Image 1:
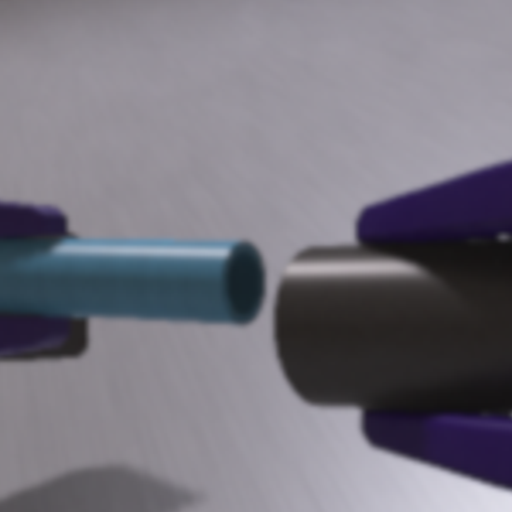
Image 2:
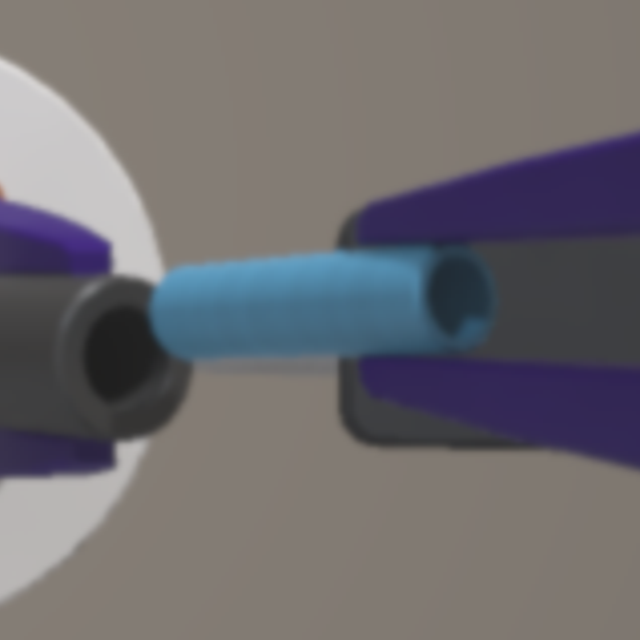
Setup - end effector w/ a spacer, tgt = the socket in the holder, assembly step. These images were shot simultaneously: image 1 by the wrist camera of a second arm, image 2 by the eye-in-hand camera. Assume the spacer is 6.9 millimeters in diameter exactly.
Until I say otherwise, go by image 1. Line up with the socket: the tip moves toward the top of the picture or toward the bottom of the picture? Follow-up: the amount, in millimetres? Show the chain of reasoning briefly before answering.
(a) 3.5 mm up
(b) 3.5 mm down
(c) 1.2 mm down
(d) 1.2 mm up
Tip at (244, 283), socket at (313, 326)
Gap along the axis ≈ 4.9 mm
Pushed straight in, it lands at (300, 281)
Its miss has a component of 44.4 px toward the top of the picture
Scale that way ≈ 12.7 px/mm
Offset = 44.4 / 12.7 = 3.5 mm
=> b
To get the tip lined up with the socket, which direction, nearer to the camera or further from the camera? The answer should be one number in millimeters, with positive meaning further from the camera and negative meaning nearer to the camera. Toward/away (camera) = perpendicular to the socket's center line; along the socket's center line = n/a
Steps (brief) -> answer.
Image 1: tip at (244, 283), socket at (313, 326)
Image 2: tip at (189, 312), socket at (128, 358)
Let g be the gap along the axis, d the offset away from image 1's camera, and s the offset downward in image 1
s ≈ -3.5 mm
In image 1 it looks 5.2 mm out along the axis: 0.87 g - 0.49 d - 0.01 s = 5.2
In image 2 it looks 4.2 mm out along the axis: 0.59 g - 0.8 d + 0.04 s = 4.2
Solving: g = 4.9 mm, d = -1.8 mm
=> 1.8
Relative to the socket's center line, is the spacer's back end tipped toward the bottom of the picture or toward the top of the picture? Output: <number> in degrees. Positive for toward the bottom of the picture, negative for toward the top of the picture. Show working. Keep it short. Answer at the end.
Tip at (244, 283)
20 mm back along its center line: (44, 276)
If it were straight, that would be at (46, 287)
The difference has a component of 10.8 px toward the top of the picture
At about 11.1 px/mm, that's 10.8 / 11.1 = 1.0 mm
Its back end leans asin(1.0 / 20) = 3° that way, so its tip points toward the bottom of the picture
=> -3
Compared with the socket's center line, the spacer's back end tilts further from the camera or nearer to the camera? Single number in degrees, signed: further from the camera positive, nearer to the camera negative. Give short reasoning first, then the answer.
Tip at (244, 283)
20 mm back along its center line: (44, 276)
If it were straight, that would be at (46, 287)
The difference has a component of 2.1 px nearer to the camera
At about 7.01 px/mm, that's 2.1 / 7.01 = 0.3 mm
Its back end leans asin(0.3 / 20) = 1° that way, so its tip points further from the camera
=> -1
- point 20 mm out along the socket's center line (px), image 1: (104, 326)
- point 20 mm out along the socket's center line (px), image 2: (314, 368)
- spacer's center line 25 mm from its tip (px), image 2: (453, 297)
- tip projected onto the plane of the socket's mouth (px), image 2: (147, 312)
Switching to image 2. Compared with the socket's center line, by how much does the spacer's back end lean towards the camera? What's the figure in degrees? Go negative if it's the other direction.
-1
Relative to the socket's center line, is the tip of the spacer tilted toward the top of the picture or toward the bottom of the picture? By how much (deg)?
down, 3 degrees
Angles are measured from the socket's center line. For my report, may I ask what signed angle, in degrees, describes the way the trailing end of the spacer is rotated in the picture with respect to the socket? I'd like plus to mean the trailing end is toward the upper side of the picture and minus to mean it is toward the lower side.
+3°
